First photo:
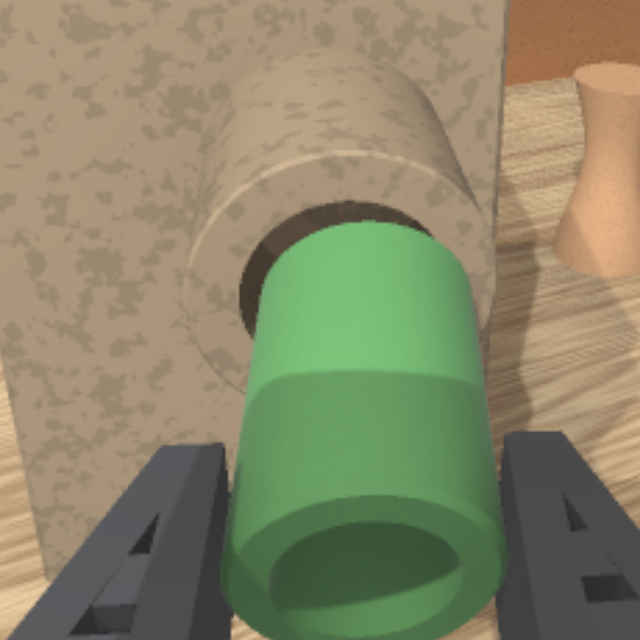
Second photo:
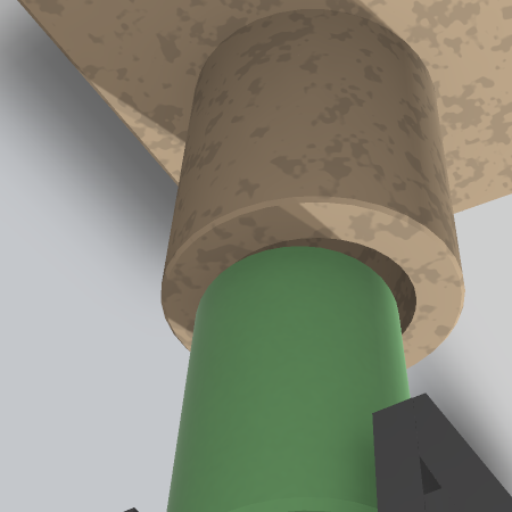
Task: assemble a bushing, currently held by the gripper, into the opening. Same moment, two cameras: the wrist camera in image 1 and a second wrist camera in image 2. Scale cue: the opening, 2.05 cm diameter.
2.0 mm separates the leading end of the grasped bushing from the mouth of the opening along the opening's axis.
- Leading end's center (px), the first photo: (368,305)
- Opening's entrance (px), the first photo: (347,294)
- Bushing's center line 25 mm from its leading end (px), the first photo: (367,533)
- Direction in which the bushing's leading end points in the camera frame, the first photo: [-0.12, -0.55, 0.83]
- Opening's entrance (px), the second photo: (316,307)
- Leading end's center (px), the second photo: (298,327)
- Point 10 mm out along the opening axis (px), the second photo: (315,391)
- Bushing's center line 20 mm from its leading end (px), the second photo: (298,492)
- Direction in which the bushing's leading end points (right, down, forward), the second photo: [-0.12, -0.55, 0.83]
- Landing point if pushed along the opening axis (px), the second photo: (299,311)
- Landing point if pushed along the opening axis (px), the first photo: (366,294)
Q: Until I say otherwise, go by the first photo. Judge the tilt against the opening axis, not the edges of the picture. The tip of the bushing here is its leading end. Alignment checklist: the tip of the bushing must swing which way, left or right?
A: left
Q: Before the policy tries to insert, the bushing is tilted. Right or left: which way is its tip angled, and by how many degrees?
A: Right, 7 degrees
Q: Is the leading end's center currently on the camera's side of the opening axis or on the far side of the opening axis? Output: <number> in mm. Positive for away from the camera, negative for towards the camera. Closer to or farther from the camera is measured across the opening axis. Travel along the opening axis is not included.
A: 0.4
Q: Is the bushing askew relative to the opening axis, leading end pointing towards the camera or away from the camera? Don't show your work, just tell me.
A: Towards
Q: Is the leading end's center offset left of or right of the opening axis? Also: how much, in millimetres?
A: Right, 1.8 mm
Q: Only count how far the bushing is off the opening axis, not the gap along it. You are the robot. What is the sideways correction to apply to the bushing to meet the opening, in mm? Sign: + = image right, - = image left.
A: -1.8 mm
